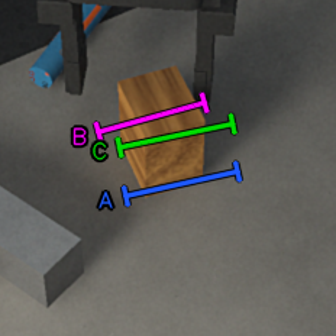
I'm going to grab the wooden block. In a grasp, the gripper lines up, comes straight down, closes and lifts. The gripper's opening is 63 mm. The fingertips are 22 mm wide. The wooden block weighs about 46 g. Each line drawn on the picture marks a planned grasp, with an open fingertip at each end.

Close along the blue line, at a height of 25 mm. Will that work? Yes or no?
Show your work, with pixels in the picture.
Open fingertips: (125, 196) and (237, 171)
Way in: clear.
Between the pads: nothing. They close 4 mm to the side of it.
Answer: No
